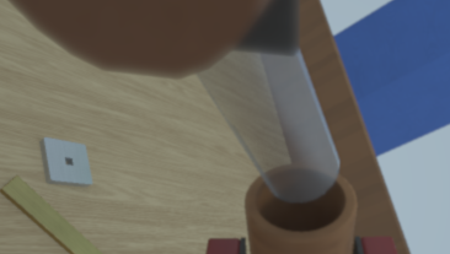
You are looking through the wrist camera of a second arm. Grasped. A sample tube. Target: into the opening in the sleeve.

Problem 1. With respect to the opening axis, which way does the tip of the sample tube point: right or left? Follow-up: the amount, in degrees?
16.1° right
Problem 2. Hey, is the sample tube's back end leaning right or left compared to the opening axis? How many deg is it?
16.1° left
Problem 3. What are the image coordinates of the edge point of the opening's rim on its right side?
x=345, y=198
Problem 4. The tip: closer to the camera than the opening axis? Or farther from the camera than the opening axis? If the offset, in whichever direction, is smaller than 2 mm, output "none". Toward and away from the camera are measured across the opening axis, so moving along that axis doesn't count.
farther
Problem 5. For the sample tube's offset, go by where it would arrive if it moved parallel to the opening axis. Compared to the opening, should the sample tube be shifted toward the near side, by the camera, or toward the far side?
Toward the near side, 2 mm.
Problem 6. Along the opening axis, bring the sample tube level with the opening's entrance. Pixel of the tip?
x=303, y=187
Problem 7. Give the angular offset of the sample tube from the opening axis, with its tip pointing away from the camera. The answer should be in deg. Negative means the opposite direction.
+14.2
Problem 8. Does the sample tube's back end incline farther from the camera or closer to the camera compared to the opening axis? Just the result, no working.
closer
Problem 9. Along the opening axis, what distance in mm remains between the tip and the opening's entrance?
3 mm
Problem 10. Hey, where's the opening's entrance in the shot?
x=300, y=198
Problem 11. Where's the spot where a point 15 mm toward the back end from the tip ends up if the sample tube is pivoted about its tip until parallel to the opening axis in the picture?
x=305, y=88
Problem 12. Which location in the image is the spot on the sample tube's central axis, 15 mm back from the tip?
x=272, y=110
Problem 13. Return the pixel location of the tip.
x=303, y=173
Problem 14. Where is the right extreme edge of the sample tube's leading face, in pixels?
x=337, y=168
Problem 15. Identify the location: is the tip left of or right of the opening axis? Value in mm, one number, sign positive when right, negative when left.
+1
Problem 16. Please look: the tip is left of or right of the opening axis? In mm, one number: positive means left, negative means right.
-1
